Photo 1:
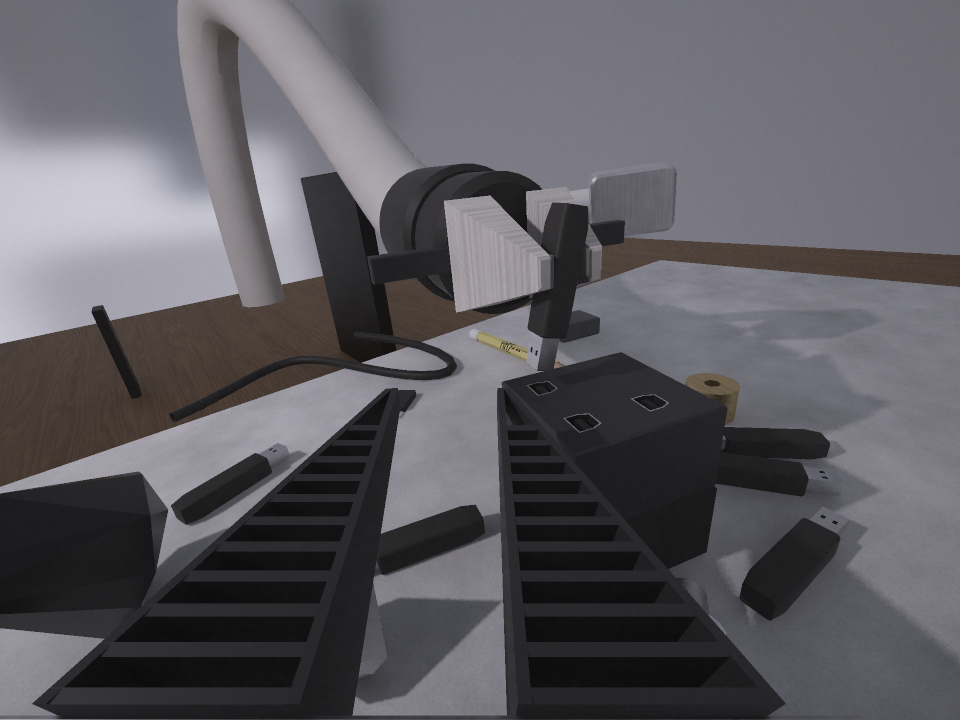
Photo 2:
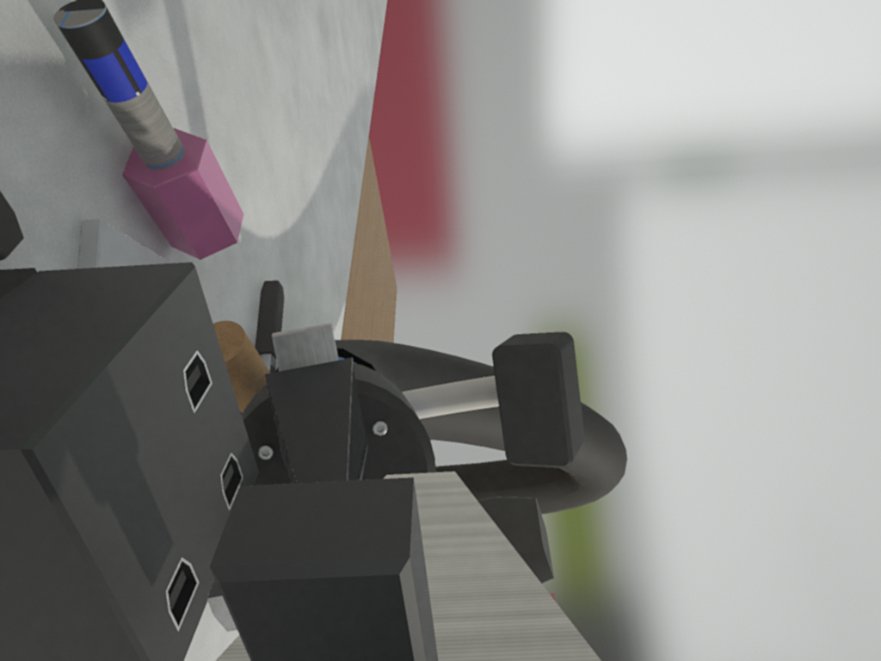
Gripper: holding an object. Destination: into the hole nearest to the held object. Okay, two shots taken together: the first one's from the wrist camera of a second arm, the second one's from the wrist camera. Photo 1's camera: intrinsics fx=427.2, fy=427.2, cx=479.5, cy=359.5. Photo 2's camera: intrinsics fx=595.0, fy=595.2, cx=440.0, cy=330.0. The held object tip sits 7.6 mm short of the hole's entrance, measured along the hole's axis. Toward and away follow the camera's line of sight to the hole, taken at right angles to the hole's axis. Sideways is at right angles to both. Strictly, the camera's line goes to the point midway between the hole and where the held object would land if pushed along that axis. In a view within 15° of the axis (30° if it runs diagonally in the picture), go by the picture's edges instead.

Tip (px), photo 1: (540,366)
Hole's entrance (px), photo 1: (542,387)
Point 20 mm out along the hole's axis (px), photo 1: (541,334)
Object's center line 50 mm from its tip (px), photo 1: (567,216)
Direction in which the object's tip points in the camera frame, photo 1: [-0.13, 0.94, 0.32]
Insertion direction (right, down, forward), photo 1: [0.09, 0.91, 0.40]
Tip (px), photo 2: (223,596)
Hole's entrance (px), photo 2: (181,590)
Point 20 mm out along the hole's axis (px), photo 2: (299,587)
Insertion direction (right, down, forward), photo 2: [-1.00, 0.05, 0.06]
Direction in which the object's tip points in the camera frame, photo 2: [-0.95, 0.24, 0.17]
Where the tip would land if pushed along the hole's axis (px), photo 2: (178,597)
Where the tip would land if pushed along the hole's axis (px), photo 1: (541,386)
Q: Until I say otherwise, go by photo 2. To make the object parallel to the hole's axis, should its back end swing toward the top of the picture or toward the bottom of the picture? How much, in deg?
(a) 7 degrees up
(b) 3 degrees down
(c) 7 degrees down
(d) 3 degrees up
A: c
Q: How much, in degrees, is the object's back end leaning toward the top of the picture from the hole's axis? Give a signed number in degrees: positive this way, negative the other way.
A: +7
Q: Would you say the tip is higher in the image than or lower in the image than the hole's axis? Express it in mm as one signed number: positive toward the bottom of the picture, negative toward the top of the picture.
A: +1.1
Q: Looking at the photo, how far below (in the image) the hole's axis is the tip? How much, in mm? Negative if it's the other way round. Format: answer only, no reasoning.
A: +1.1
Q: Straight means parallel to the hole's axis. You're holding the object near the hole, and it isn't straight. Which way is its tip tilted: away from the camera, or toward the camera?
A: away
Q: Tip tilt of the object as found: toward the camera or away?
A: As found, the tip is tilted 11° away from the camera.
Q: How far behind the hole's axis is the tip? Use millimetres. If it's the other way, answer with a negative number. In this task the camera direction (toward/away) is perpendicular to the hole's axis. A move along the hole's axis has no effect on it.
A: -0.8
